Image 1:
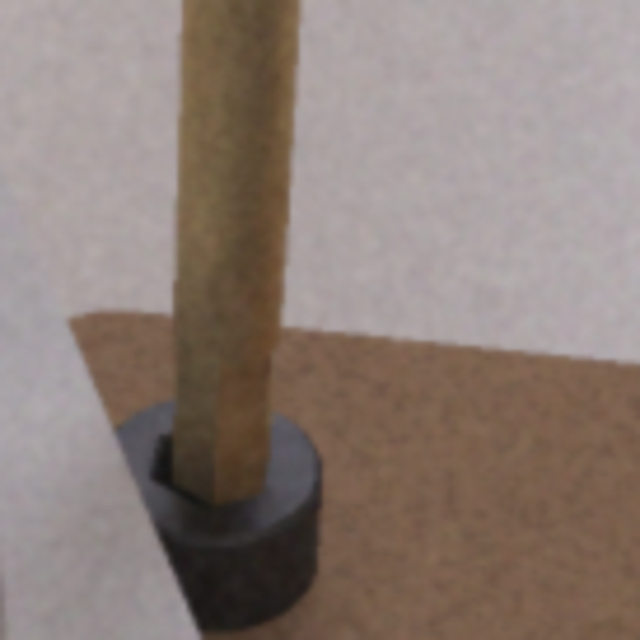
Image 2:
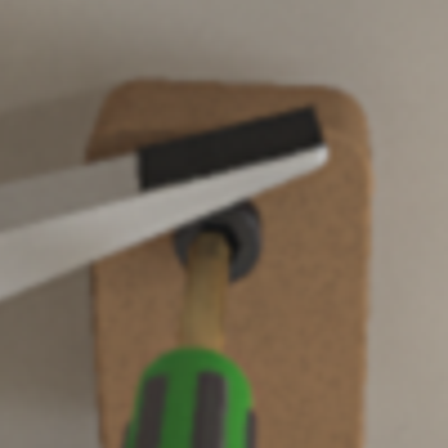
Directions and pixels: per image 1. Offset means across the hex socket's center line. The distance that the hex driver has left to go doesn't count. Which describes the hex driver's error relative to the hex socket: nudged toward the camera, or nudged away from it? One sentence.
It's nudged toward the camera.
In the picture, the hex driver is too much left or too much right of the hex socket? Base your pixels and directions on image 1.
Too much right
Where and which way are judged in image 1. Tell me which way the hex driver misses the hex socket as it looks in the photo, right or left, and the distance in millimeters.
Right, 1 millimeter
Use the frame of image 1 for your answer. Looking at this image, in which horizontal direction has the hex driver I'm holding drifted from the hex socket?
To the right.
